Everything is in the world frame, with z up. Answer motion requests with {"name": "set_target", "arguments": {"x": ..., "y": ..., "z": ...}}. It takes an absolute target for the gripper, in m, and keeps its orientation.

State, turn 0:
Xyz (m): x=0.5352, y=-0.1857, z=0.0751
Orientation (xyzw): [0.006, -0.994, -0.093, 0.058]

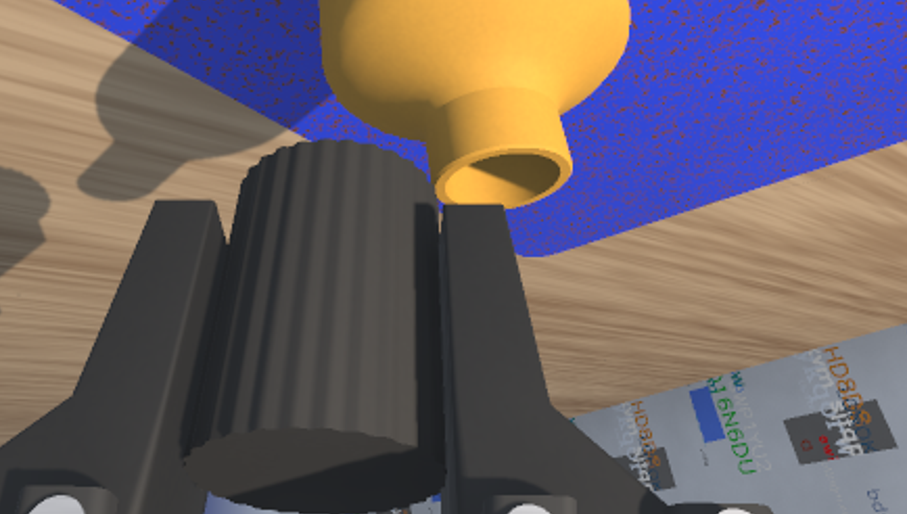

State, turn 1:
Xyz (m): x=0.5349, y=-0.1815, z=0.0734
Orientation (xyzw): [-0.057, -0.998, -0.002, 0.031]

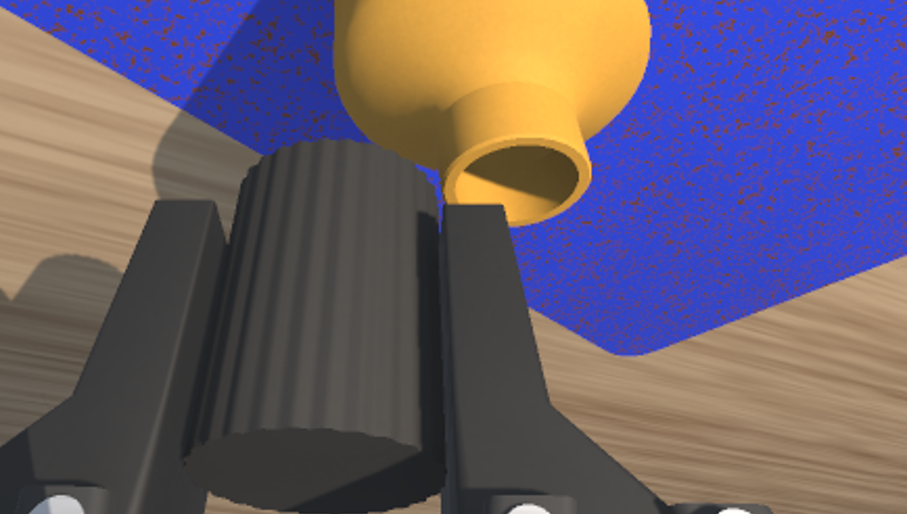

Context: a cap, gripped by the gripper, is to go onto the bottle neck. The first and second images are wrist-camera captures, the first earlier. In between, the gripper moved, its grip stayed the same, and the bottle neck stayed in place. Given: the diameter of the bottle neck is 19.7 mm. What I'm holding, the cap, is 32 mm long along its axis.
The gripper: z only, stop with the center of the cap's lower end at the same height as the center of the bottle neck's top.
{"name": "set_target", "arguments": {"x": 0.5349, "y": -0.1815, "z": 0.0716}}
